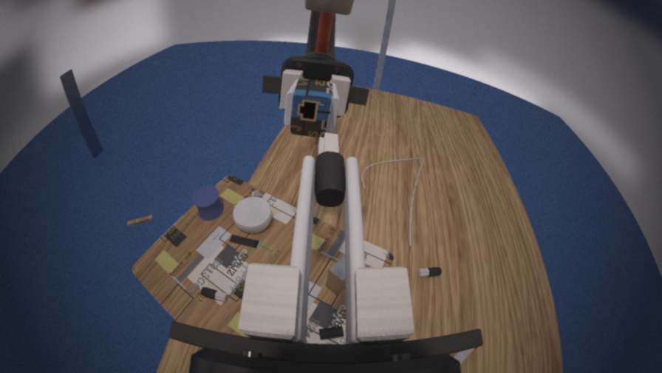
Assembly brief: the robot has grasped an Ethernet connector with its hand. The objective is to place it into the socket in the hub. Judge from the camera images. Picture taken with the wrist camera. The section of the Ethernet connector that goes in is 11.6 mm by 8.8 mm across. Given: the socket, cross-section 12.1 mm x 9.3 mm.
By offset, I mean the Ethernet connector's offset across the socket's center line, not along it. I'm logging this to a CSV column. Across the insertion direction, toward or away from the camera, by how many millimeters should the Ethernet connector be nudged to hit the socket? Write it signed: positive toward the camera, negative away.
1
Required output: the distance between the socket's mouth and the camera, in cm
14.9 cm
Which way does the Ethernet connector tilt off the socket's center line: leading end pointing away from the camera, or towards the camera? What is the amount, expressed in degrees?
Away, 0.8°
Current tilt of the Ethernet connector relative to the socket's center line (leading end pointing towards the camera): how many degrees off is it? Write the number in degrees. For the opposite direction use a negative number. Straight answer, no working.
-0.8
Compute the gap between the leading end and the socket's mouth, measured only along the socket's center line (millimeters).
26 mm
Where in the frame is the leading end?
(329, 142)
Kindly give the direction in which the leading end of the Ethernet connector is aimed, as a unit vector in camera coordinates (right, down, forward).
[-0.01, -0.75, 0.66]
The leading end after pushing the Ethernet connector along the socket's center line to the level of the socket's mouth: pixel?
(330, 114)
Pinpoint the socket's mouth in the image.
(309, 110)
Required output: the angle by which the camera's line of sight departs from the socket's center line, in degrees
32.3°
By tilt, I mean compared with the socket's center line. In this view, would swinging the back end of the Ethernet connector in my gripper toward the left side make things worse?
No
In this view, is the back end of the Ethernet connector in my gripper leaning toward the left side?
No
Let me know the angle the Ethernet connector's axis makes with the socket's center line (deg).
2.0°
